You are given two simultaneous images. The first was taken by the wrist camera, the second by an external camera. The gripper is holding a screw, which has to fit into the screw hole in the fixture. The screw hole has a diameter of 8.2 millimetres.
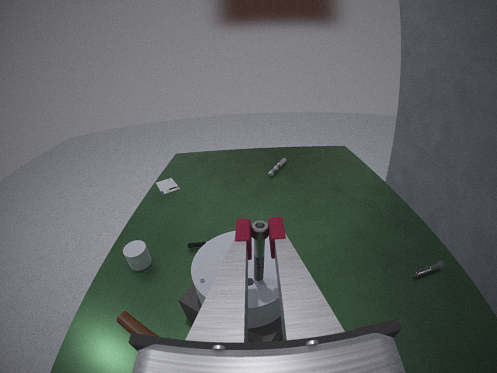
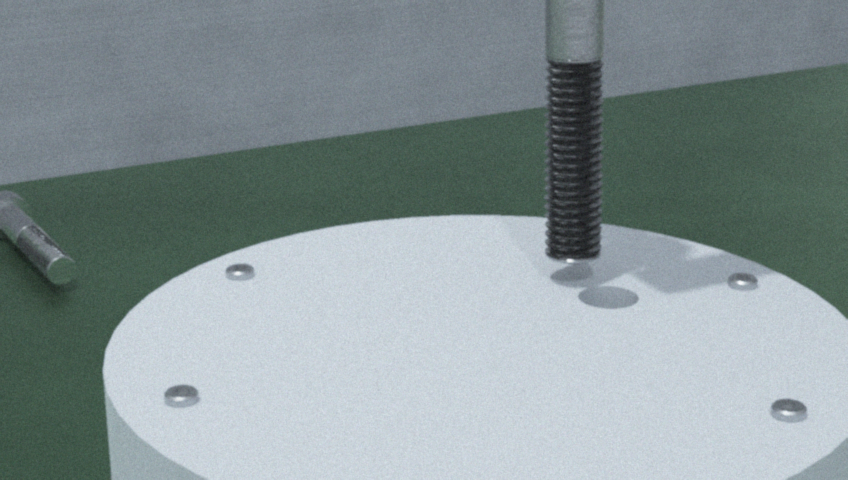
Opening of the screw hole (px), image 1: (249, 281)
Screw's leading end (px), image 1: (258, 277)
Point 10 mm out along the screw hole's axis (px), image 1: (248, 274)
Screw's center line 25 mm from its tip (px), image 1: (259, 256)
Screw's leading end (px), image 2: (573, 255)
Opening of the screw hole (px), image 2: (608, 297)
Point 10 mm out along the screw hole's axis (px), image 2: (611, 227)
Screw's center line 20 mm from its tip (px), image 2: (574, 114)
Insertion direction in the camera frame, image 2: [0.00, 0.94, 0.34]
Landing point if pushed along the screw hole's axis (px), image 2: (572, 279)
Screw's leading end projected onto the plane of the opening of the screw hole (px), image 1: (258, 280)

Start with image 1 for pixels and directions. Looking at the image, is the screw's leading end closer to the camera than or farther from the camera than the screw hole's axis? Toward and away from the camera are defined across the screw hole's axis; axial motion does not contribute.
Farther

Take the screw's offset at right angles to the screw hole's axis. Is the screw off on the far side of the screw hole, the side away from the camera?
Yes

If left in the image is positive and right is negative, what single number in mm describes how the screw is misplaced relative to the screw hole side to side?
-7.7 mm

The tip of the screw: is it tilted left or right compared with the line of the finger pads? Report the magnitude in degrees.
4 degrees left

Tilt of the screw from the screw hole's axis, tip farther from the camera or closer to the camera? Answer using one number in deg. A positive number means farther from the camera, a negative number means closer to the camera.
0

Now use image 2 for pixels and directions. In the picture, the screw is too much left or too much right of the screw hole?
Too much left

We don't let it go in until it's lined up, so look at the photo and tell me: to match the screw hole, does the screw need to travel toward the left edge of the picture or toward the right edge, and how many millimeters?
Toward the right edge, 5.0 mm
